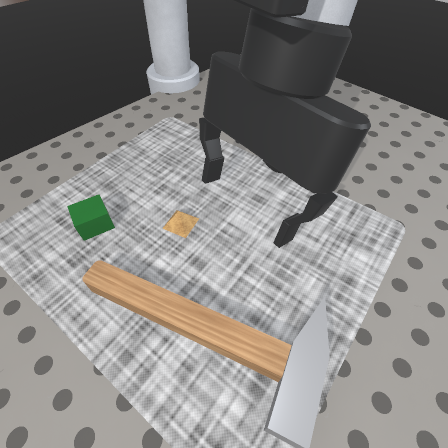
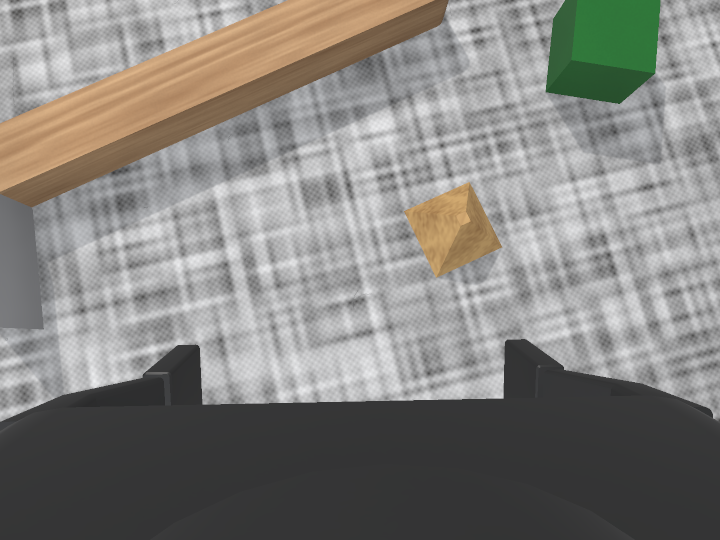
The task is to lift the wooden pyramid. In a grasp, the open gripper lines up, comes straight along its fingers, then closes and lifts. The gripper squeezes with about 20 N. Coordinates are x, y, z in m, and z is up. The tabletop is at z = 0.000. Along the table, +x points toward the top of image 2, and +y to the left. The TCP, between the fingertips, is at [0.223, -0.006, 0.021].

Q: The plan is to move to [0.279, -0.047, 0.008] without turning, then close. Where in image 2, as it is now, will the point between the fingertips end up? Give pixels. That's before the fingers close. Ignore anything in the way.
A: [460, 221]

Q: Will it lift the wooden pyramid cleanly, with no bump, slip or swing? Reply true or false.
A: false

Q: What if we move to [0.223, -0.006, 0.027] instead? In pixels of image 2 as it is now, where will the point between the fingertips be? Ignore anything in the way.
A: [354, 374]

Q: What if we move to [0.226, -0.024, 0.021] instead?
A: [406, 363]

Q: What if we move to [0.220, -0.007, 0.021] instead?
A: [356, 380]
